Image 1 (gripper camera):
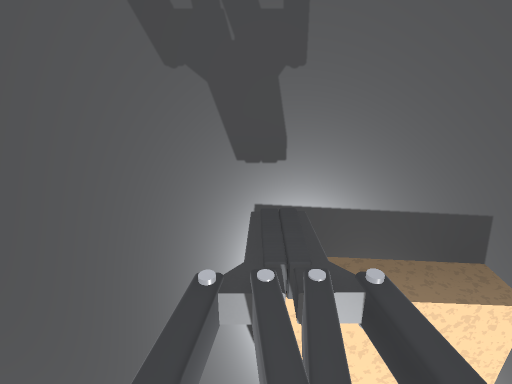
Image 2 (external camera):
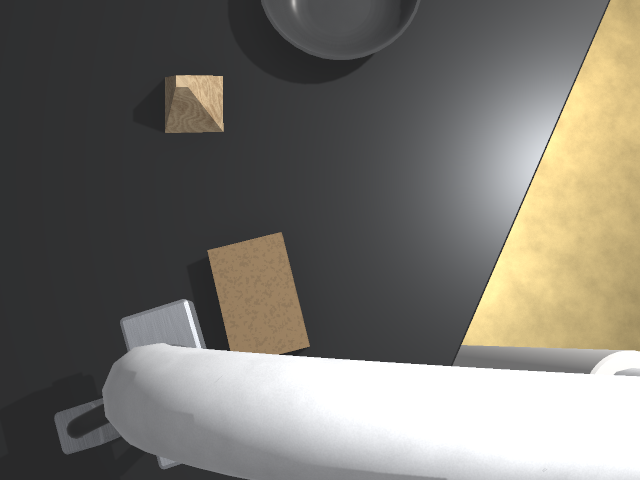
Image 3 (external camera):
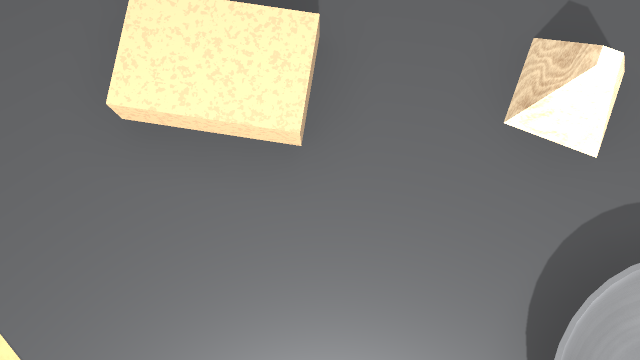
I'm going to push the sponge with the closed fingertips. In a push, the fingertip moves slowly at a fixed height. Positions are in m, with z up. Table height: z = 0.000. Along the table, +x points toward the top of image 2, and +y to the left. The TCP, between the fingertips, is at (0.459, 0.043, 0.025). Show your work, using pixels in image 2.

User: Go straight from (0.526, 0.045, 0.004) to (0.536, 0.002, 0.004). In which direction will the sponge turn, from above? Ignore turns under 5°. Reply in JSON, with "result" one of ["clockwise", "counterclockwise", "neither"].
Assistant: Center of mass: (259, 298)
Path: (205, 301) to (249, 290)
Looking along the push, its line passes 0.011 m left of the center of mass.
Pushing on the left turns it clockwise.
Answer: {"result": "clockwise"}
